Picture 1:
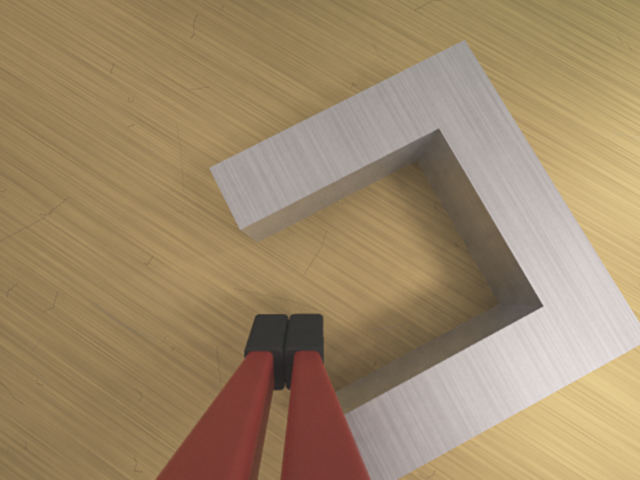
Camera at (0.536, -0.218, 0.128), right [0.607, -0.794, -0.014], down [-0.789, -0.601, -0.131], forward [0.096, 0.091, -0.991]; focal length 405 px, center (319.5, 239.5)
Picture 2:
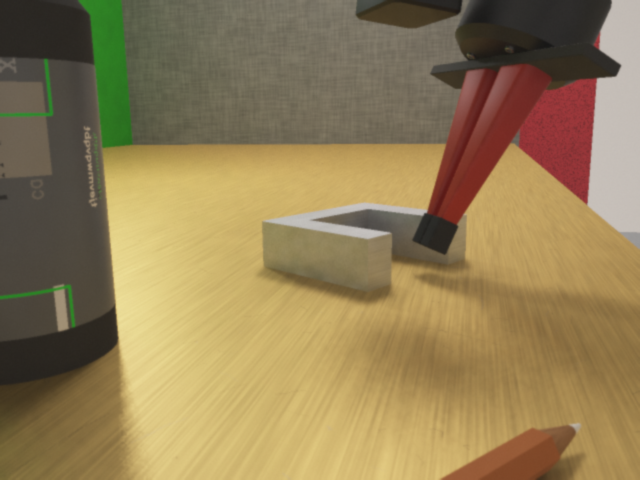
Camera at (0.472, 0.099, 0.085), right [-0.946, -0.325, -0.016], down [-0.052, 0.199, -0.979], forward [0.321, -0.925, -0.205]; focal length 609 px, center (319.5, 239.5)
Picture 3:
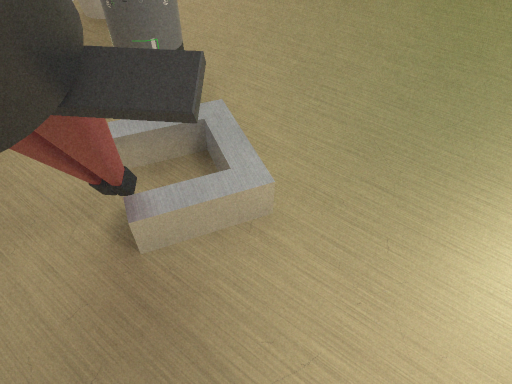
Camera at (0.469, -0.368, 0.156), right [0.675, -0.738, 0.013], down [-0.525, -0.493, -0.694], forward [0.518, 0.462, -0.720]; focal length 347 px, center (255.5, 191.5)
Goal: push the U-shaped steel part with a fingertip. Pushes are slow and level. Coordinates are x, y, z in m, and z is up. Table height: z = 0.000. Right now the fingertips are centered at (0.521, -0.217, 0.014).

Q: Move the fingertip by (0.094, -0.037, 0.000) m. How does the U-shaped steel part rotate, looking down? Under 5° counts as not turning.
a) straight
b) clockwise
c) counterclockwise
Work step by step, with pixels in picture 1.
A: The push goes from (289, 332) to (588, 147).
In picture 1, it goes mostly right.
The center of mass is at (433, 243).
The push's line passes through the center of mass.
Pushing right, through the center of mass, slides it with almost no turn.
Answer: a

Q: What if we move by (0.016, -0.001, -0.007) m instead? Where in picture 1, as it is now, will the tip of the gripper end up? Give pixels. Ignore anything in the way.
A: (326, 289)

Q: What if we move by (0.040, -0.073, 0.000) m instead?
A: (595, 381)

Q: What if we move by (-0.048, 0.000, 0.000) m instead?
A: (178, 479)
